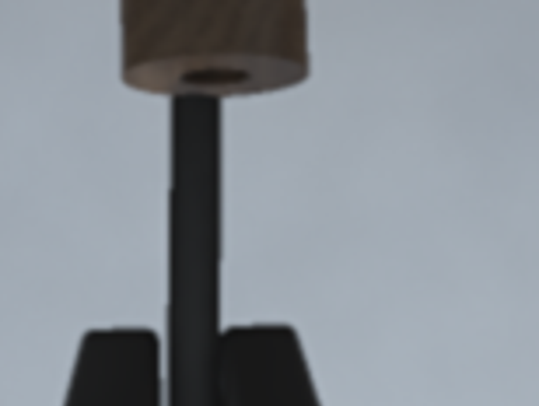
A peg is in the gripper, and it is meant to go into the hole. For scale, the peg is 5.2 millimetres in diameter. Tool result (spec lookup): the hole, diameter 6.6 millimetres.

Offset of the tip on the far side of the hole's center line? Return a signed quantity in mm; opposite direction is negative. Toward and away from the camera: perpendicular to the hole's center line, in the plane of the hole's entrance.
+2
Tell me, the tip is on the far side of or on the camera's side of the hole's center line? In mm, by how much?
2 mm to the far side
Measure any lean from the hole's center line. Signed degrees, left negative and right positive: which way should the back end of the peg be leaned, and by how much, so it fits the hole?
+2°
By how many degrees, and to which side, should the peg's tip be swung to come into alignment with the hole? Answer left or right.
2 degrees, left
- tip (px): [196, 99]
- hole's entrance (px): [215, 77]
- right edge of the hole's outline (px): [249, 76]
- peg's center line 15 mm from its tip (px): [194, 249]
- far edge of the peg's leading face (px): [196, 104]
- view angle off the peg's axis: 77°
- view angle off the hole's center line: 77°
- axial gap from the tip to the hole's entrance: 2 mm
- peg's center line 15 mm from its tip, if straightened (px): [200, 249]
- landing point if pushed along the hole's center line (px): [196, 82]
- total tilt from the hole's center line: 2°
